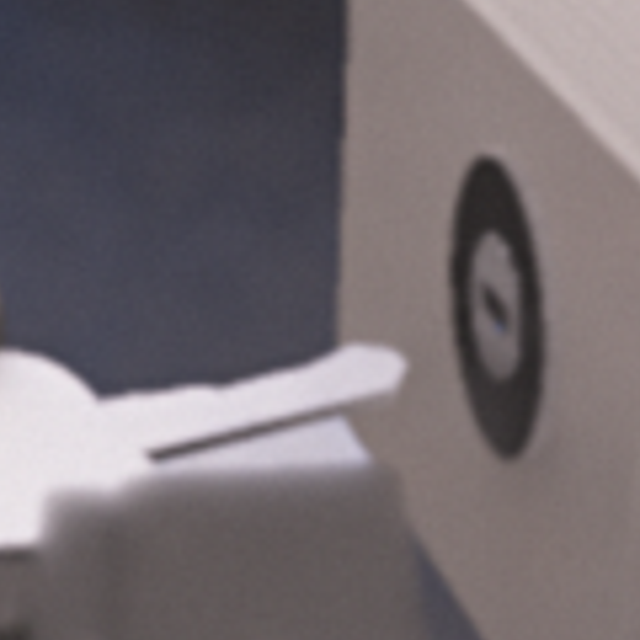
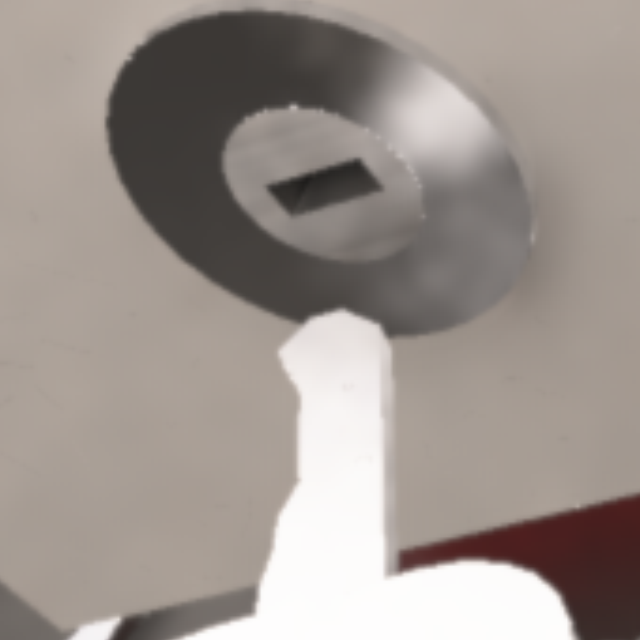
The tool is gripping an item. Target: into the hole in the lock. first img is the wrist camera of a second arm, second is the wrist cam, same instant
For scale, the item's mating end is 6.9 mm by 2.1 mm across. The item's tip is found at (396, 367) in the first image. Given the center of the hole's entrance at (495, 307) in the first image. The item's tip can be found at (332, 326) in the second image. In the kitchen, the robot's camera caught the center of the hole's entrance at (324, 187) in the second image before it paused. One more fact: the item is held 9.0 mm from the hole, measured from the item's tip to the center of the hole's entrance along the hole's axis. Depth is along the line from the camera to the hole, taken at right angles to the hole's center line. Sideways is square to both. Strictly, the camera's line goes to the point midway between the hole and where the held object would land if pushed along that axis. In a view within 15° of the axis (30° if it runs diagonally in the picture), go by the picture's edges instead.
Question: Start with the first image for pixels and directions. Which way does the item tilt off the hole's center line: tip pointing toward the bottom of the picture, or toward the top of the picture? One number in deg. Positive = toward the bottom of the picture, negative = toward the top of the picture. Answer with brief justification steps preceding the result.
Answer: Tip at (396, 367)
30 mm back along its center line: (106, 439)
If it were straight, that would be at (64, 395)
The difference has a component of 45.7 px toward the bottom of the picture
At about 11.71 px/mm, that's 45.7 / 11.71 = 3.9 mm
Its tail end leans asin(3.9 / 30) = 7° that way, so its tip points toward the top of the picture
Answer: -7

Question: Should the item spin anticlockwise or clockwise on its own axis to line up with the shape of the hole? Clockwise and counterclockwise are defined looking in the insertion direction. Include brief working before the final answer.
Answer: Across its tip, its midline runs from (394, 376) to (398, 358)
Matched to the hole, that would run from (395, 378) to (396, 356)
So it's rolled about 13° clockwise
Answer: anticlockwise

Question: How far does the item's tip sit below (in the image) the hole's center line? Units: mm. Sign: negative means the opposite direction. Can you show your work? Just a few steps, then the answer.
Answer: Tip at (396, 367), hole at (495, 307)
Gap along the axis ≈ 9.0 mm
Pushed straight in, it lands at (493, 359)
Its miss has a component of 51.0 px toward the bottom of the picture
Scale that way ≈ 11.22 px/mm
Offset = 51.0 / 11.22 = 4.5 mm
Answer: 4.5

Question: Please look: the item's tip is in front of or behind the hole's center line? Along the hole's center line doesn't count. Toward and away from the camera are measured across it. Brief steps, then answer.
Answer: The first image: tip at (396, 367), hole at (495, 307)
The second image: tip at (332, 326), hole at (324, 187)
Let g be the gap along the axis, d the offset away from the first image's camera, and s the offset downward in the first image
s ≈ 4.5 mm
In the first image it looks 9.2 mm out along the axis: 0.95 g + 0.3 d = 9.2
In the second image it looks 8.2 mm out along the axis: 0.68 g + 0.72 d + 0.14 s = 8.2
Solving: g = 9.1 mm, d = 1.9 mm
Answer: behind

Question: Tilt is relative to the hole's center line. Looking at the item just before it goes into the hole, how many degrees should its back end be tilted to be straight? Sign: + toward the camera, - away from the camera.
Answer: -18°

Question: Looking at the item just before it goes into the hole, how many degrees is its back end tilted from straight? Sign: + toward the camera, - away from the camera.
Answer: +18°

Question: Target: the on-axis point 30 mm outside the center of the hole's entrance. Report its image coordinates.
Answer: (166, 334)

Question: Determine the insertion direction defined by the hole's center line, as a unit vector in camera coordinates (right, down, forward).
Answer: [0.97, -0.08, 0.25]

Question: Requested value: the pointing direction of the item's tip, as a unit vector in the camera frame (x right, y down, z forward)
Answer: [0.83, -0.20, 0.53]

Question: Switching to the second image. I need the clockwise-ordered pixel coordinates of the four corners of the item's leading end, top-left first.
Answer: (310, 318), (342, 310), (354, 335), (323, 343)

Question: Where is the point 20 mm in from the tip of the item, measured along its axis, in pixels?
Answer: (329, 512)

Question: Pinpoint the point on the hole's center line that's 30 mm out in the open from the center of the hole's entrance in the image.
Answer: (166, 510)

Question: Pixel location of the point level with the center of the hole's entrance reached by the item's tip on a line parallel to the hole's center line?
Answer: (371, 241)

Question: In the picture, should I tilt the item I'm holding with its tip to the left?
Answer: No

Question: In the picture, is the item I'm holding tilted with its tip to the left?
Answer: Yes

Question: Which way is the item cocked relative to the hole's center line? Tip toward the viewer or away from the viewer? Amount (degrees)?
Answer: 16° away

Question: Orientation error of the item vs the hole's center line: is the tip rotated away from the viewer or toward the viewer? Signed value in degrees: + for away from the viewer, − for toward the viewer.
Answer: 16
